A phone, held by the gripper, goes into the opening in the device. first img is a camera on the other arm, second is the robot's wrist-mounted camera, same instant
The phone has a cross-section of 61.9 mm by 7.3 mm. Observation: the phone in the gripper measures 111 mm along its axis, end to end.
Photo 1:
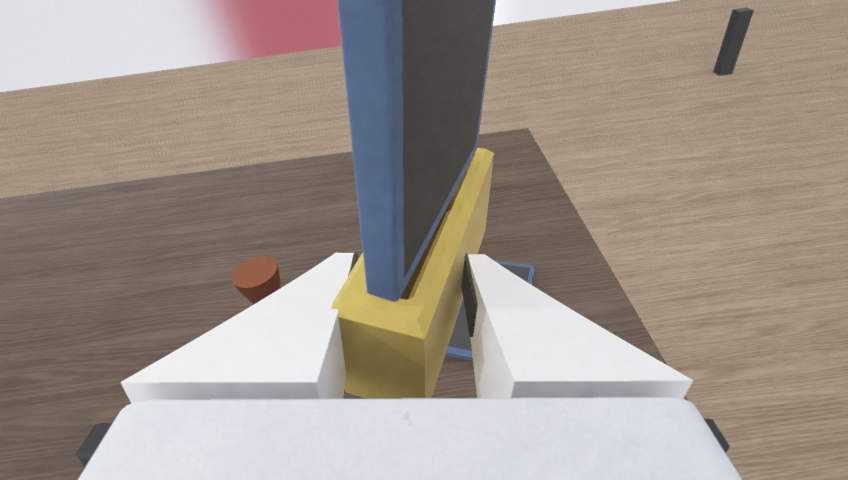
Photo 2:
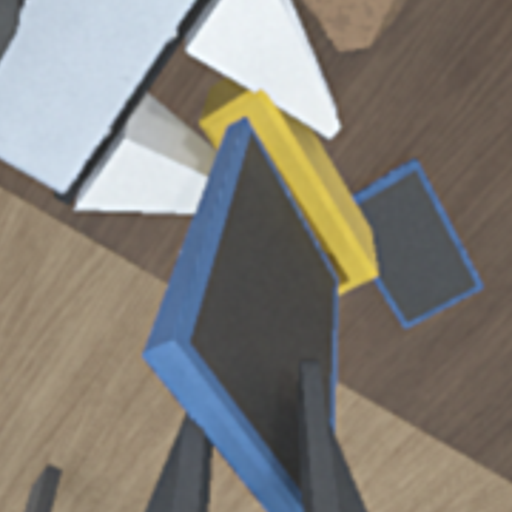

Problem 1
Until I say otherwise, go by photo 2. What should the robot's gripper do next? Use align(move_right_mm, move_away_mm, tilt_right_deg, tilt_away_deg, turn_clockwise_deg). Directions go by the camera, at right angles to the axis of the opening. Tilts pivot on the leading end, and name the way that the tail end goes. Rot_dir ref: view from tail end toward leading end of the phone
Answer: align(1.8, 2.7, 3, 0, -3)
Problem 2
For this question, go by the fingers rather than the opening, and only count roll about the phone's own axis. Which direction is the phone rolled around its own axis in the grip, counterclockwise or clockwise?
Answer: counterclockwise
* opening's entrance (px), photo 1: [434, 208]
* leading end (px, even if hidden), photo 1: [431, 211]
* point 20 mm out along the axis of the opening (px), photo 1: [435, 139]
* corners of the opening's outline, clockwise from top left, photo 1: [449, 146], [476, 150], [411, 301], [373, 292]
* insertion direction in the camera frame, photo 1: [0.01, 0.74, 0.67]
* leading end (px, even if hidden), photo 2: [286, 207]
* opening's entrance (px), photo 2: [291, 213]
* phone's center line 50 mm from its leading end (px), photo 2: [272, 295]
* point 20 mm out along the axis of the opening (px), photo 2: [291, 244]
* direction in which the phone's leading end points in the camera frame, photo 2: [0.10, -0.63, 0.77]
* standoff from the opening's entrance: 1.3 mm
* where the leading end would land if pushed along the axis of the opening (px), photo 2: [286, 205]
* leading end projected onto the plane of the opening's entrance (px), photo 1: [431, 215]
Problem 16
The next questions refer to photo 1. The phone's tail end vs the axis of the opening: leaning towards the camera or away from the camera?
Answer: towards
